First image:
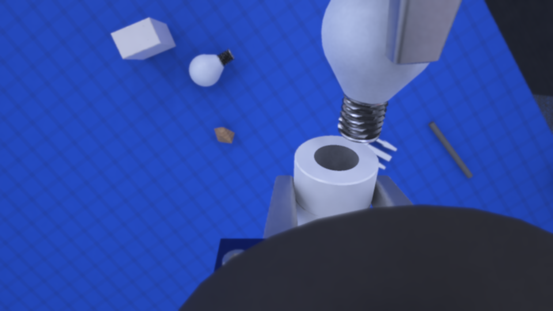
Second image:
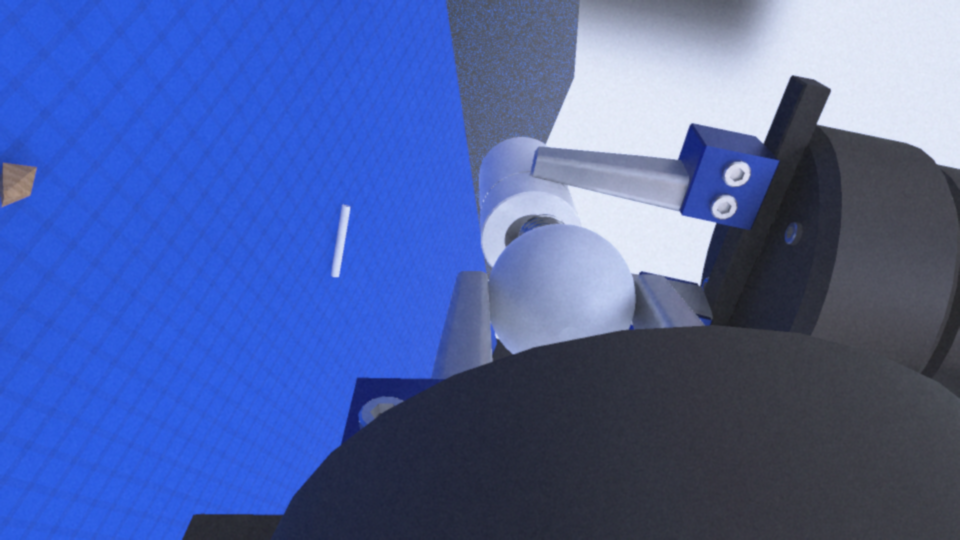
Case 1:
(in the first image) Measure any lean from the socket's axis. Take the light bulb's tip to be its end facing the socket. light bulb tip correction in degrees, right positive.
3

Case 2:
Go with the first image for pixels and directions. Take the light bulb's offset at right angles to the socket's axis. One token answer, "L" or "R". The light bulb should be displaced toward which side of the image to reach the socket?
L

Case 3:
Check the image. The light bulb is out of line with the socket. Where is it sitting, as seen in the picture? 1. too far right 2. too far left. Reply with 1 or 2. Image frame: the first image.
1
